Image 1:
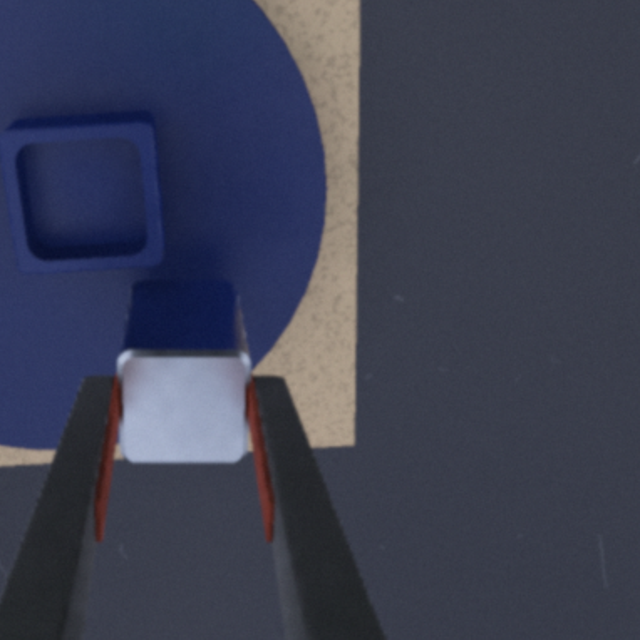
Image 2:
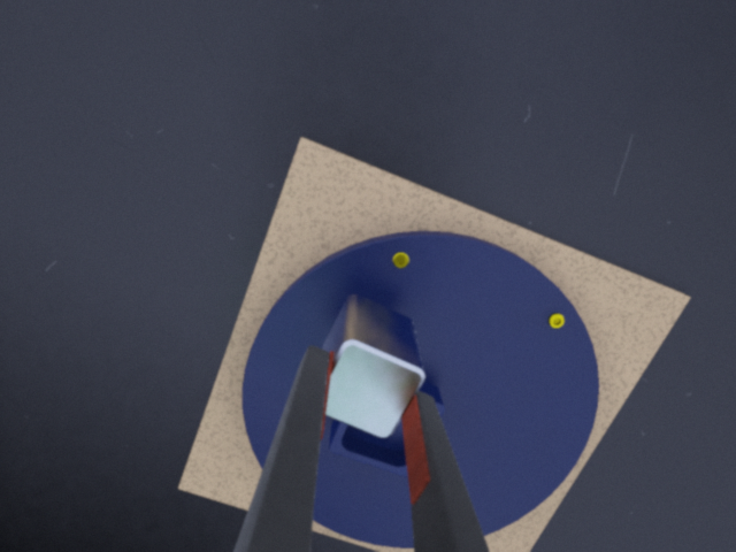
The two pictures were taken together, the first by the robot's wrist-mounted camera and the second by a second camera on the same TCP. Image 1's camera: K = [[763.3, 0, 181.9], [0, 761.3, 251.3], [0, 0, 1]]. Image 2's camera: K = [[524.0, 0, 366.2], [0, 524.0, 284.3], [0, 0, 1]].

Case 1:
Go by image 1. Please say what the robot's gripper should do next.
Roll the held workpiece 4 deg counterclockwise, as seen from its back end. Move the held workpiece 25 mm left and 25 mm towards the camera. Then push it straight in.
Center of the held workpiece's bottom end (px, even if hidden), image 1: (183,327)
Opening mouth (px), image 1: (82,201)
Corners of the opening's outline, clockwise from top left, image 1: (11,144), (138,135), (149,254), (29,262)
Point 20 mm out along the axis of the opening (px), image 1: (69,233)
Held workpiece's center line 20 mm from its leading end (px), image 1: (183,372)
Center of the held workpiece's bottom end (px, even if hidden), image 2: (367,335)
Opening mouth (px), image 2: (386,429)
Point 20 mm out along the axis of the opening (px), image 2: (388,468)
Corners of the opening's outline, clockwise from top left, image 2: (365,386), (435,411), (405,470), (337,447)
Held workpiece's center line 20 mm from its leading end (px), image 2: (368,366)
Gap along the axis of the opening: 0 mm
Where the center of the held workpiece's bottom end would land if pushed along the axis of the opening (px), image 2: (367,335)
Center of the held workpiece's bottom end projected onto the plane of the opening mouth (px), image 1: (183,327)
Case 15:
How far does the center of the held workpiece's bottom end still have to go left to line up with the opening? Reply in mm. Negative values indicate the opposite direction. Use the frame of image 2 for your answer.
-4
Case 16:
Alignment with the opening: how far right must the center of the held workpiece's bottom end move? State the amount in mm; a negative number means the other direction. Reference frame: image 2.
4
